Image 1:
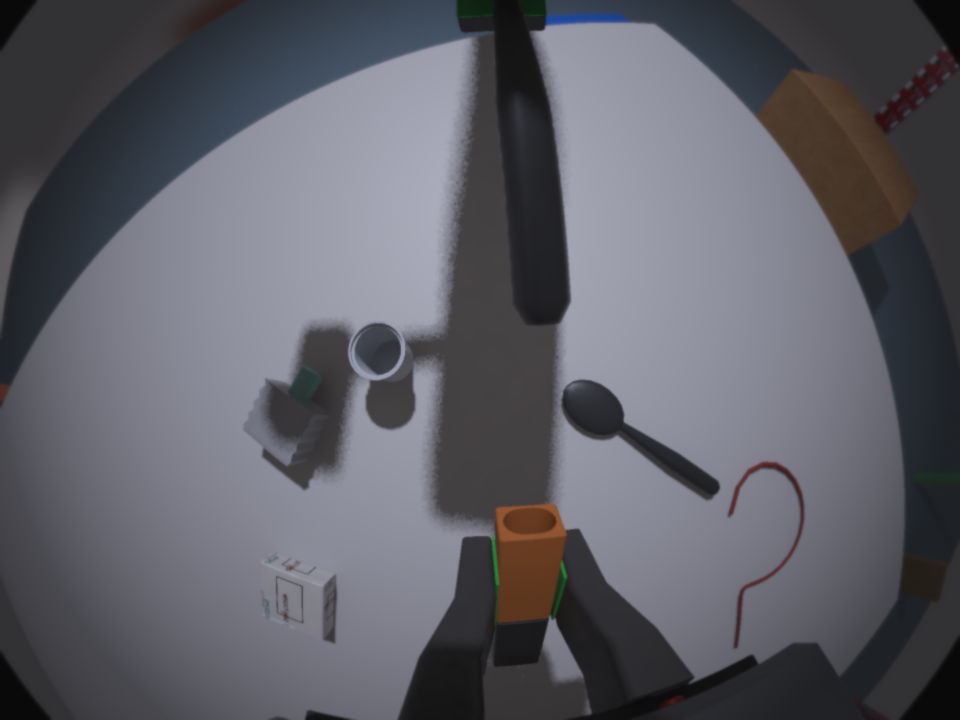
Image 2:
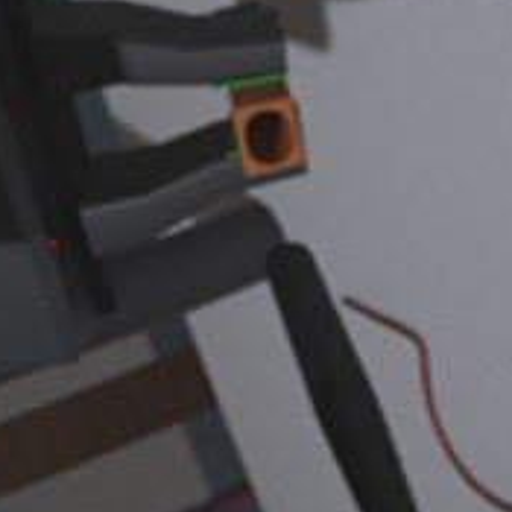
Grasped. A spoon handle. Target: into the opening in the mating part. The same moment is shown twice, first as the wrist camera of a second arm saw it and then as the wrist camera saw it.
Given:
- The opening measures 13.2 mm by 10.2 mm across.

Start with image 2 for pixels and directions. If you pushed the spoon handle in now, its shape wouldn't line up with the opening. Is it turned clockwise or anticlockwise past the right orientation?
It's turned anticlockwise past it.
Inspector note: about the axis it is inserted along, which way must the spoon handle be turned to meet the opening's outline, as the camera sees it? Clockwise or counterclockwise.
clockwise
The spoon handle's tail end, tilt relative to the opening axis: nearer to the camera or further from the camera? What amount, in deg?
3 degrees nearer
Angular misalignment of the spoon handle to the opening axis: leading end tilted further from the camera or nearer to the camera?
further
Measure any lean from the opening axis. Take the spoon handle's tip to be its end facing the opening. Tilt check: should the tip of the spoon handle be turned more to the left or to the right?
right
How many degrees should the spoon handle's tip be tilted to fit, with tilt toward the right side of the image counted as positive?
4°
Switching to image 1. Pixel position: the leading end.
(543, 323)
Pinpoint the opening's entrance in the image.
(529, 520)
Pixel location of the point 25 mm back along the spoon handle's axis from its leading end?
(533, 195)
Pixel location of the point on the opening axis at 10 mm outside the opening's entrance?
(532, 488)
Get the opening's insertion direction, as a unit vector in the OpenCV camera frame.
[0.01, 0.98, 0.22]
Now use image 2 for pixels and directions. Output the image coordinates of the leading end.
(288, 260)
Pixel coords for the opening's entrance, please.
(269, 137)
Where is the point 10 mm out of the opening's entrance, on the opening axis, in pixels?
(274, 158)
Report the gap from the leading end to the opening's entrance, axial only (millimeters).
48.3
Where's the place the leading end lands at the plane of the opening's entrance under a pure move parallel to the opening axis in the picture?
(259, 140)
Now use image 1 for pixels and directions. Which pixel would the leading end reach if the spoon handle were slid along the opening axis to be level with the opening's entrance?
(531, 525)
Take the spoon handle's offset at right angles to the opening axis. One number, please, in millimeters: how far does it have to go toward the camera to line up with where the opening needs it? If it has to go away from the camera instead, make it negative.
-1.9 mm
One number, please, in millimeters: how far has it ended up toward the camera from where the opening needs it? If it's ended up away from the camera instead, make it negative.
+1.9 mm
